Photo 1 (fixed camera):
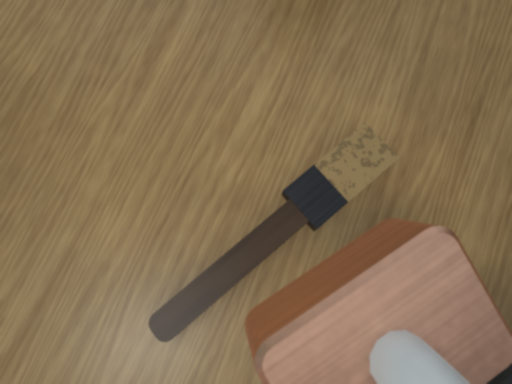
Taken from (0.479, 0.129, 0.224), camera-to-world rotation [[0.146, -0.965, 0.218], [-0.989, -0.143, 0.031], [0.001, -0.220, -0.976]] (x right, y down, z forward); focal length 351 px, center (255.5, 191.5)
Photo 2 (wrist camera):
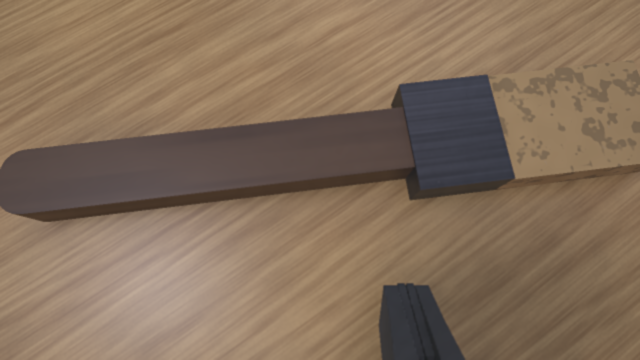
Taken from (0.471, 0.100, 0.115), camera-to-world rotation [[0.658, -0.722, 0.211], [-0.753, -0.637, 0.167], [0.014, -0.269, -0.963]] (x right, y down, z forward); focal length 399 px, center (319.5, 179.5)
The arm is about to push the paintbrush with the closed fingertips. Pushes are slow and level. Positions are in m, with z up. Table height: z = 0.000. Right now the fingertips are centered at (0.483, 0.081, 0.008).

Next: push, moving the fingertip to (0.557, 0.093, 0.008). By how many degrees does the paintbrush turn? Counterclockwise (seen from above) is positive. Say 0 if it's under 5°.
18
